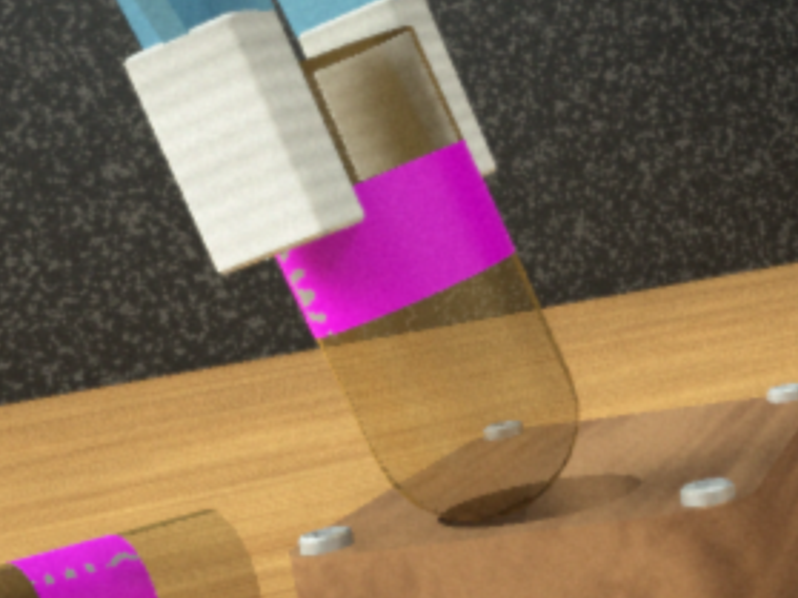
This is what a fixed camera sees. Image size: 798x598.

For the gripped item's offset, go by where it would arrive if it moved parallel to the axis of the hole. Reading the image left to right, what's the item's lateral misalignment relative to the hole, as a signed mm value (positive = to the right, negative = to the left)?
-3 mm
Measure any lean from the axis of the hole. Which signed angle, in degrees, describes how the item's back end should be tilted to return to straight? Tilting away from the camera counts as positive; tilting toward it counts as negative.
+2.1°
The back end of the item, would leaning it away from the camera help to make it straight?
Yes
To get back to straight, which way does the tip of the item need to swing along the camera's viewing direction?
Toward the camera
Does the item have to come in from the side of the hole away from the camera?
No
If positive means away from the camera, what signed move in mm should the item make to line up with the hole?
+6 mm
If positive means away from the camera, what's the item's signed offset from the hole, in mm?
-6 mm
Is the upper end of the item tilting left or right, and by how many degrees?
Left, 14.9 degrees
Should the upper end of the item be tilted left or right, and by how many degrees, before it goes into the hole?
Right, 14.9 degrees
